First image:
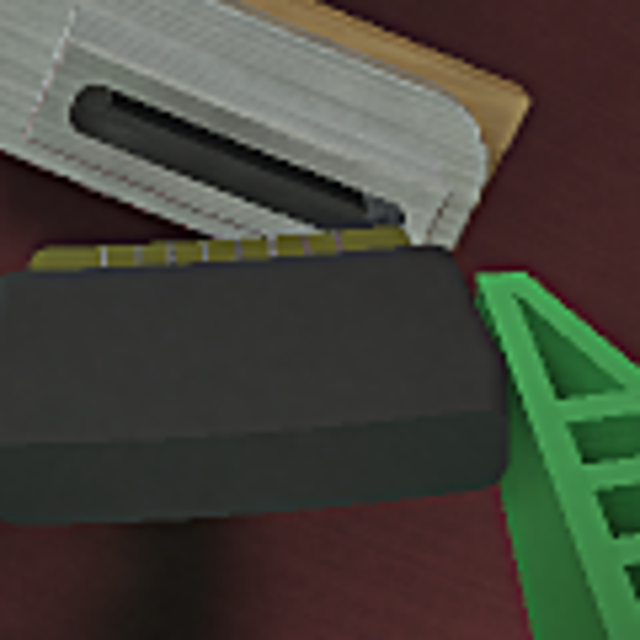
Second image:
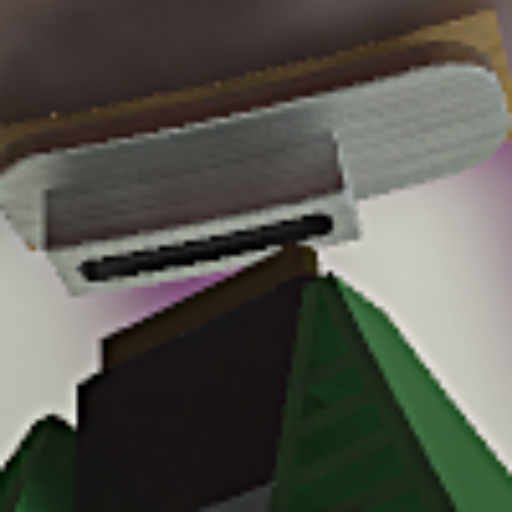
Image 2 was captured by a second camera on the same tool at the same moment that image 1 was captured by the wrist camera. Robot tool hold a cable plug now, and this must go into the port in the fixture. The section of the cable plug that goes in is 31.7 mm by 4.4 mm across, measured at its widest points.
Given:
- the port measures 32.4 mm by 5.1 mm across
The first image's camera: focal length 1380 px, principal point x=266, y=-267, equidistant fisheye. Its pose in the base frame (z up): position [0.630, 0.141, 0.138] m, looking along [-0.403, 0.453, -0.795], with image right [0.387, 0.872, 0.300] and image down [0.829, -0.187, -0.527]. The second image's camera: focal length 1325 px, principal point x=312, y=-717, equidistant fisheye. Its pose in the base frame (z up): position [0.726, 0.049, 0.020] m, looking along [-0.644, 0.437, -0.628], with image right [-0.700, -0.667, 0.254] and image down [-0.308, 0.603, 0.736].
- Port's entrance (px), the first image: x=239, y=170
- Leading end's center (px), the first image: x=221, y=262
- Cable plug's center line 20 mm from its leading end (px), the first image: x=238, y=387
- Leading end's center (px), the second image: x=204, y=300
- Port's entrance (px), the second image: x=205, y=250
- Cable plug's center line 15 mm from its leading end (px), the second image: x=210, y=402
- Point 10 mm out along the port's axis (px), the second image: x=212, y=310
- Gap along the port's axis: 11 mm
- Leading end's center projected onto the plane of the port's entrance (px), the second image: x=196, y=231
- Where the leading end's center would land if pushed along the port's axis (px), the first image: x=219, y=208

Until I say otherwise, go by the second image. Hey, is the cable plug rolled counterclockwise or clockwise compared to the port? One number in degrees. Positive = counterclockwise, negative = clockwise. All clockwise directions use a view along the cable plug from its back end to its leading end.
26.8

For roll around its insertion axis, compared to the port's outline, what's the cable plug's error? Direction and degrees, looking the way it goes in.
Counterclockwise 26.8°

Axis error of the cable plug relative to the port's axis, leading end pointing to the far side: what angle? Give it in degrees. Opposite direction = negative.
-0.3

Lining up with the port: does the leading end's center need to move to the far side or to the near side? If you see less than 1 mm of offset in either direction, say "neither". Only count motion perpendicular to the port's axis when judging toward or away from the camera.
Far side

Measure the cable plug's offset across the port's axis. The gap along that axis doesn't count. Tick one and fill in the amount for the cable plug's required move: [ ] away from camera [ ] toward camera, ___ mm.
Away from camera, 4 mm
